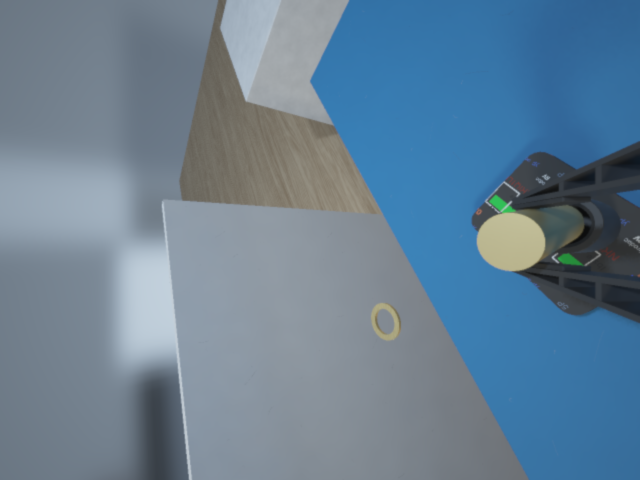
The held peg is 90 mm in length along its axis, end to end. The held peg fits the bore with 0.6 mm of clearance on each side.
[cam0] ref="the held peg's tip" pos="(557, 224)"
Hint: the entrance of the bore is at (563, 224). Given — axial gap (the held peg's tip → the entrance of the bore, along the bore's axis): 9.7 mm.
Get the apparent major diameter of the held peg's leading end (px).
51

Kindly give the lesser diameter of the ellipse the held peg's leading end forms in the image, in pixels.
40

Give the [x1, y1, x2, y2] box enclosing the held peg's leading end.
[532, 204, 584, 243]

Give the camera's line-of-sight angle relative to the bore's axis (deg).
16

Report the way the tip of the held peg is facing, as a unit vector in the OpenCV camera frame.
[0.76, -0.12, 0.63]

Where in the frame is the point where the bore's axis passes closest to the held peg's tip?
(557, 223)

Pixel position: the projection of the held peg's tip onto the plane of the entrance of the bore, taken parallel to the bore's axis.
(562, 224)

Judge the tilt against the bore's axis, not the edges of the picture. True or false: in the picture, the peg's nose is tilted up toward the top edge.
True

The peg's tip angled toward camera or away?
away

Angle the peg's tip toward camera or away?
toward
